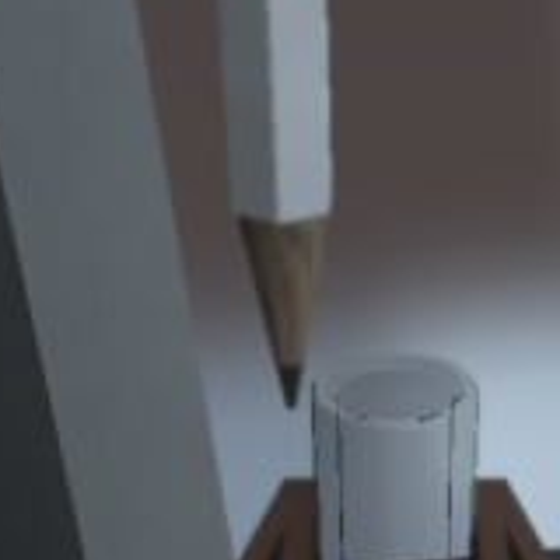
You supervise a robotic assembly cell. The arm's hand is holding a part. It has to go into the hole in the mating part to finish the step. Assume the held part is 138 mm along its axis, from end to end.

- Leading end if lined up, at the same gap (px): [395, 385]
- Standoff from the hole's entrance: 0.2 mm
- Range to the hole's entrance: 13.9 cm
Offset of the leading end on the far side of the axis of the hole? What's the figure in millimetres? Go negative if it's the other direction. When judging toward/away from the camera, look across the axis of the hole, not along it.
-4.1
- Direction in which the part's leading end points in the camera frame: [0.00, 0.83, 0.56]
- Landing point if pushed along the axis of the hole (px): [291, 408]
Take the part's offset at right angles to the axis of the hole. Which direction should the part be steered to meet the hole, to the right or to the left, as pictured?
It should be steered to the right.
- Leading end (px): [291, 407]
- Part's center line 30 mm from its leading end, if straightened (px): [276, 78]
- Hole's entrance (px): [395, 386]
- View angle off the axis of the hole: 63°
